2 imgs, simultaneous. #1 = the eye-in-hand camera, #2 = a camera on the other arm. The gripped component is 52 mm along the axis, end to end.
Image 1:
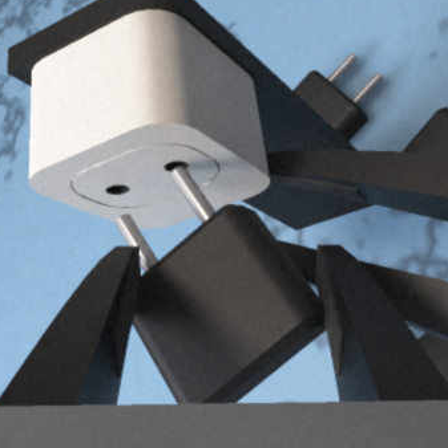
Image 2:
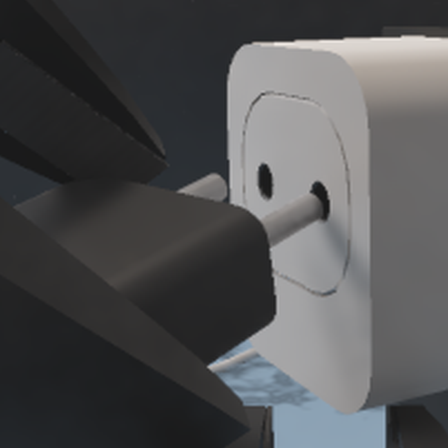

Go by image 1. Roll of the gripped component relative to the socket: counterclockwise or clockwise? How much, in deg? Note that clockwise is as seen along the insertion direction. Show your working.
Across its tip, its midline runs from (116, 223) to (182, 165)
Matched to the socket, that would run from (118, 223) to (180, 164)
So it's rolled about 5° clockwise
Answer: Clockwise, 5 degrees
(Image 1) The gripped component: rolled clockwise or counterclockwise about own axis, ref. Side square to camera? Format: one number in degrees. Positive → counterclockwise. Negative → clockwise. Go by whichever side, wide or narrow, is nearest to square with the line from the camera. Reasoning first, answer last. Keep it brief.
Across its tip, its midline runs from (116, 223) to (182, 165)
Square to the camera, that would run from (110, 219) to (187, 169)
So it's rolled about 18° counterclockwise
Answer: 18
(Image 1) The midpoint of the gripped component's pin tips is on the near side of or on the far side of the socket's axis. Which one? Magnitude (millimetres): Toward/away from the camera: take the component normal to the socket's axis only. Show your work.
Image 1: tip at (149, 194), socket at (146, 178)
Image 2: tip at (264, 195), socket at (291, 191)
Let g be the gap along the axis, d the offset away from image 1's camera, and s the offset to the right in image 1
s ≈ 0.4 mm
In image 1 it looks 4.2 mm out along the axis: 0.9 g + 0.43 d = 4.2
In image 2 it looks 0.1 mm across the axis (down is positive): 0.66 d + 0.75 s = 0.1
Solving: g = 4.8 mm, d = -0.3 mm
Answer: Near side, 0.3 mm
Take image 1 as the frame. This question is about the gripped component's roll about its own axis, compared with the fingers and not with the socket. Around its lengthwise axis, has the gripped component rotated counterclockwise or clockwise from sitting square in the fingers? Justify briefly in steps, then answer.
Across its tip, its midline runs from (116, 223) to (182, 165)
Square in the fingers, that would run from (108, 217) to (188, 173)
So it's rolled about 27° counterclockwise
Answer: Counterclockwise
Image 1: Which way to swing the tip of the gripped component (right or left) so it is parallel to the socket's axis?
Right
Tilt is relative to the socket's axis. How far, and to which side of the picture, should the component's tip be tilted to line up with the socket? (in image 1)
25° to the right
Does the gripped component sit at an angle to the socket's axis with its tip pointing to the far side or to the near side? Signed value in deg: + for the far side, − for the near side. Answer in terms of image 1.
5
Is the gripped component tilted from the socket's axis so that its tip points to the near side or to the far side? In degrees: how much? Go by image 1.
Far side, 5 degrees
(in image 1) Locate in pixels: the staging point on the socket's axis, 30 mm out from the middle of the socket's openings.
(154, 292)
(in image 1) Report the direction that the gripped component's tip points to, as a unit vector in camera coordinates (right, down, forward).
[-0.55, -0.71, 0.44]
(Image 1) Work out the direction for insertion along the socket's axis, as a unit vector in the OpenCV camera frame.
[-0.14, -0.87, 0.48]
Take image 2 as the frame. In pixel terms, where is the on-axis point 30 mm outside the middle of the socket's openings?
(104, 215)
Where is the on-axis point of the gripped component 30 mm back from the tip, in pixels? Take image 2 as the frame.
(119, 273)
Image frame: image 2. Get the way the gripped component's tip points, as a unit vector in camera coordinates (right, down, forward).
[0.58, -0.37, 0.73]
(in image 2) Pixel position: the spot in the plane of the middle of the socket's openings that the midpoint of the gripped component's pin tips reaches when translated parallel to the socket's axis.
(292, 191)
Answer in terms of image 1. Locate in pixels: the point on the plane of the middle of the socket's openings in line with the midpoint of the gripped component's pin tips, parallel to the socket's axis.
(148, 177)
